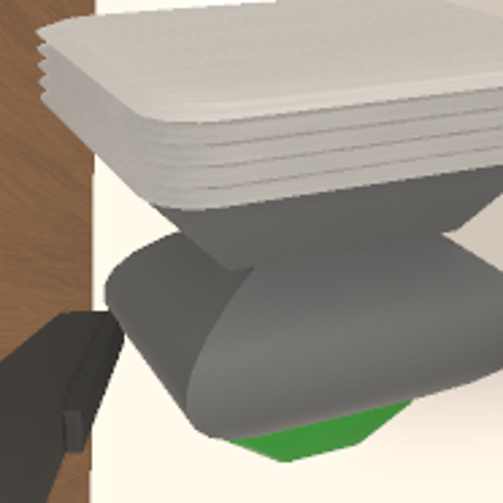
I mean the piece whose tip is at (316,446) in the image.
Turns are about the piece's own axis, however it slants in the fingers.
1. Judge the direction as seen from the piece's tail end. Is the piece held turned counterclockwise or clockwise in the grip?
counterclockwise
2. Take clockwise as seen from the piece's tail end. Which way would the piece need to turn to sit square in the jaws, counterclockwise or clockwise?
clockwise
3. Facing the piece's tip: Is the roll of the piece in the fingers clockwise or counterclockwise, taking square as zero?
clockwise
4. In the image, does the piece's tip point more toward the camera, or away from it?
away
